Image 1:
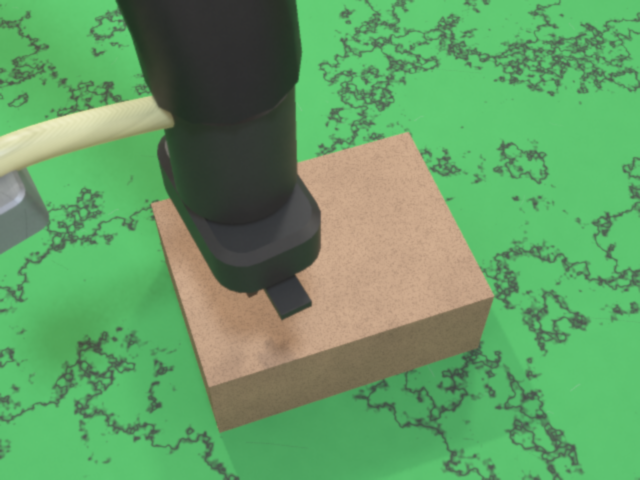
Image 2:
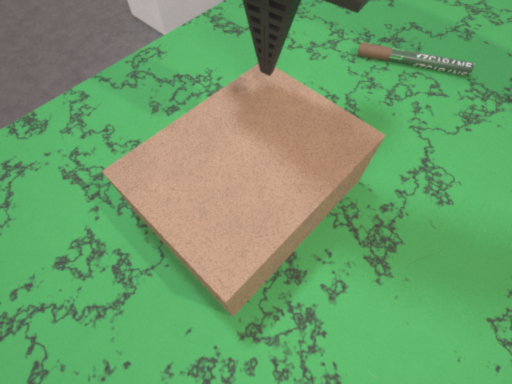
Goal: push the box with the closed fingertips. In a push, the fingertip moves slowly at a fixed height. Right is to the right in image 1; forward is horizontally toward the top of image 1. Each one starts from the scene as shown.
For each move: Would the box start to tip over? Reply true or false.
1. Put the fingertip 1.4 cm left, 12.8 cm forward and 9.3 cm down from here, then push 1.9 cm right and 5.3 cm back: false
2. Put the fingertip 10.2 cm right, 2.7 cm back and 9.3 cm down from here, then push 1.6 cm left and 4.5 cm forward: false
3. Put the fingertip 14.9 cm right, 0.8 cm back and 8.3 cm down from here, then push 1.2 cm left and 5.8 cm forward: false
